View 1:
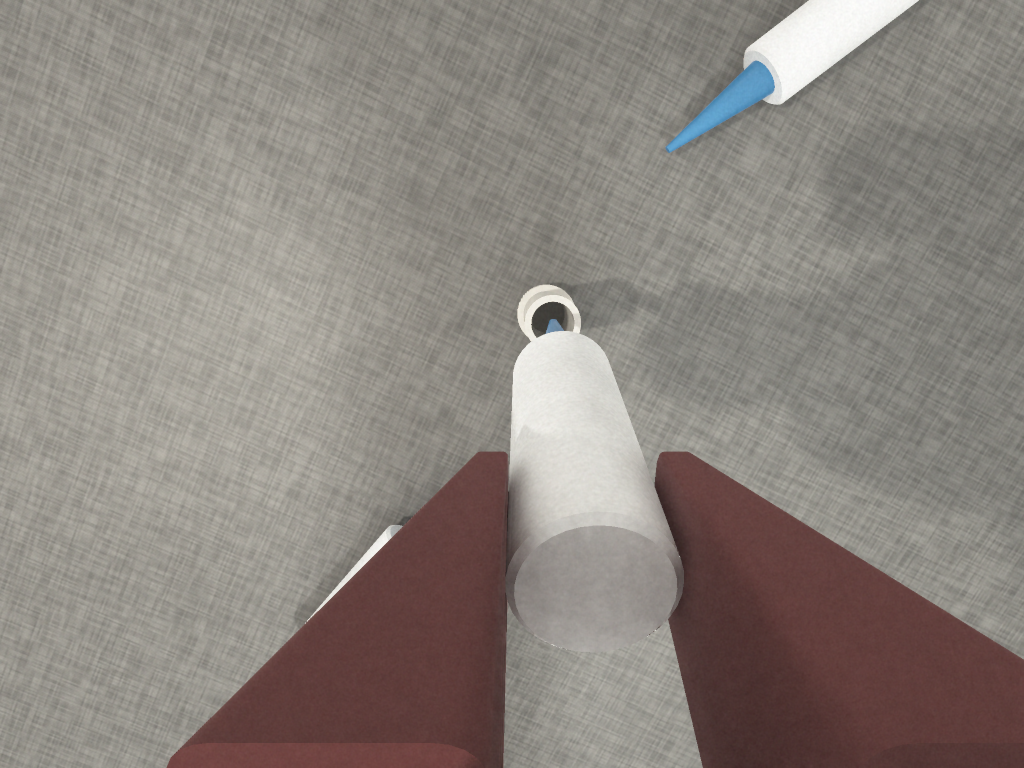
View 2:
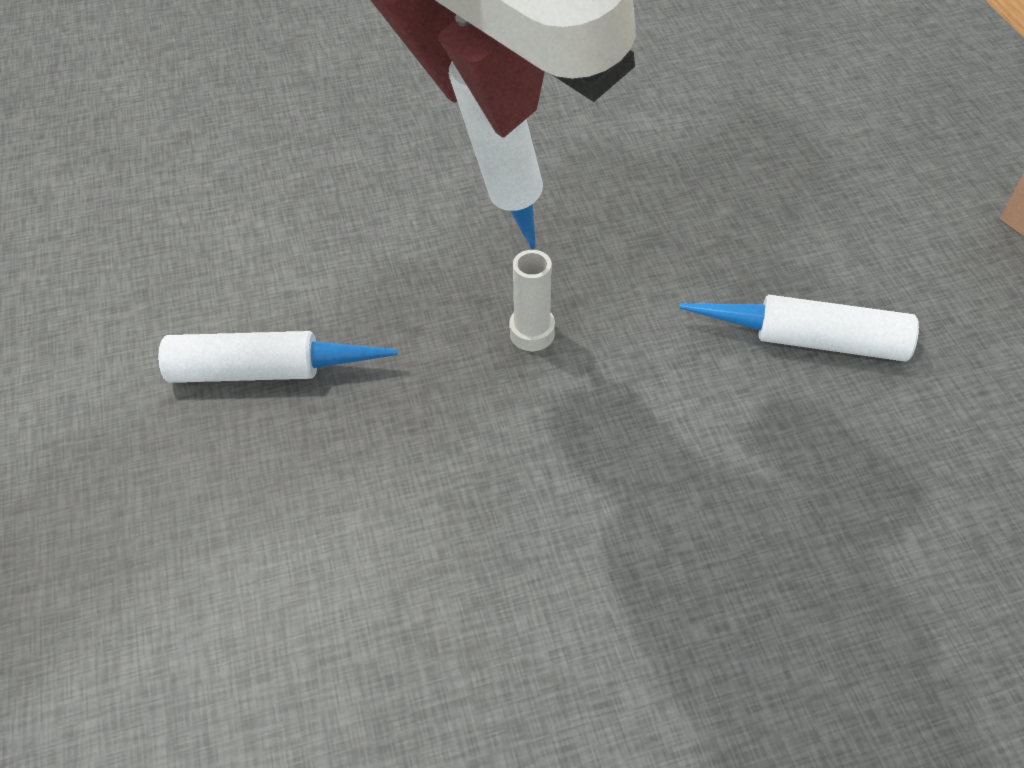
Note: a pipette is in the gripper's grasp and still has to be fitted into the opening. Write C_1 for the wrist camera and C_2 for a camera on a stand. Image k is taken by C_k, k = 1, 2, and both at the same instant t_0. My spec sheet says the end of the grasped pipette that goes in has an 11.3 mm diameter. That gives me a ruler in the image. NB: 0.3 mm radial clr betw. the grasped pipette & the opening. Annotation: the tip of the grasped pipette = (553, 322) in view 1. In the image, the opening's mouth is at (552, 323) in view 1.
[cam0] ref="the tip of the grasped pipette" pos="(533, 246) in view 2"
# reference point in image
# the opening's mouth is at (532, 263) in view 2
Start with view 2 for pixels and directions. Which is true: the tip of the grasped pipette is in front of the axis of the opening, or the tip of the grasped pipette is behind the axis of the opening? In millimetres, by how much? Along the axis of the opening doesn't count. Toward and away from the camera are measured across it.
1 mm behind

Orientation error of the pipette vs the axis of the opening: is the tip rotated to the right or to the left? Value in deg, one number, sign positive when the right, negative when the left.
10

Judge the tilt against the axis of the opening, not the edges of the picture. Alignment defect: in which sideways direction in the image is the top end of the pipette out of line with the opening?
Left

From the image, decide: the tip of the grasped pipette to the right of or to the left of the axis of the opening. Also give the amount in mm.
0 mm

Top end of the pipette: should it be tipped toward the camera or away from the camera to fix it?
away

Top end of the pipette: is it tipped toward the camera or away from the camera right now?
toward

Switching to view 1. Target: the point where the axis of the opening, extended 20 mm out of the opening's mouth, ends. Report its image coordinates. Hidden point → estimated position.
(557, 330)

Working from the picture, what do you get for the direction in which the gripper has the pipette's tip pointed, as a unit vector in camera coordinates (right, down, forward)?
[0.00, -0.40, 0.92]

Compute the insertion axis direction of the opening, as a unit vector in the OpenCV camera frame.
[-0.01, -0.18, 0.98]

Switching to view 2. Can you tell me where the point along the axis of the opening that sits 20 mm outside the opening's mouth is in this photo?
(532, 227)

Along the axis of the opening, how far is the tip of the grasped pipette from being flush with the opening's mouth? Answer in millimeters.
9 mm

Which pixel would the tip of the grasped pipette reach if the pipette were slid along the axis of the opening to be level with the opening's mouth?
(533, 262)

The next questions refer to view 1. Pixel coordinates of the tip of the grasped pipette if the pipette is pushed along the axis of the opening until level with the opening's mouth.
(551, 320)

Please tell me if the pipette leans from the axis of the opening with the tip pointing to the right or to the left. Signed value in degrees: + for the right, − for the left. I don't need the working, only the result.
0
